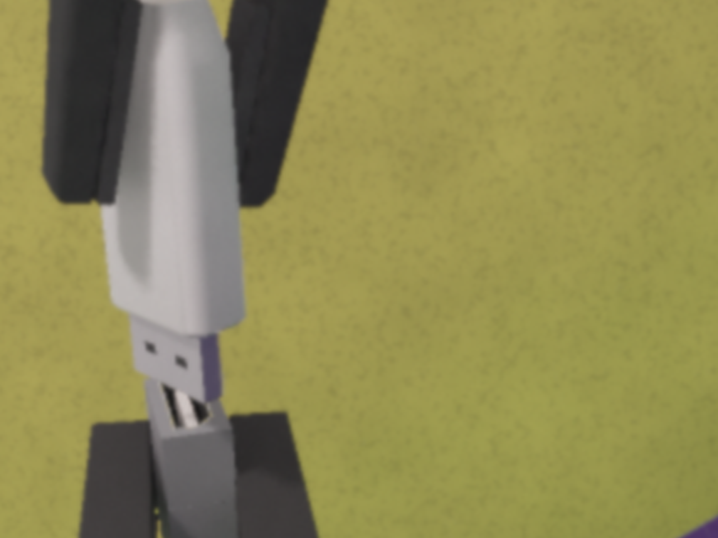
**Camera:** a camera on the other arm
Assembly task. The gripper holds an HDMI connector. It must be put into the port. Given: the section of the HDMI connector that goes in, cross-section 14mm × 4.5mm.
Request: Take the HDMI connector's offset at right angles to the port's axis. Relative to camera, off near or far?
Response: Near

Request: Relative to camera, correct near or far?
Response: Far

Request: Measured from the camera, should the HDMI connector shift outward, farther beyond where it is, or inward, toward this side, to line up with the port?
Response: Outward

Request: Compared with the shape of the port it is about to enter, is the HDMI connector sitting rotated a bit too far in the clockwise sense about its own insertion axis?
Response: No

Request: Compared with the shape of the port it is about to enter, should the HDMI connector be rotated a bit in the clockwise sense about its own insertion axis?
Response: Yes

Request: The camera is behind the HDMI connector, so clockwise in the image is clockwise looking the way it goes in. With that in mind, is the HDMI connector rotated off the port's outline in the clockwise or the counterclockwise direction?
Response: It's rotated off in the counterclockwise direction.
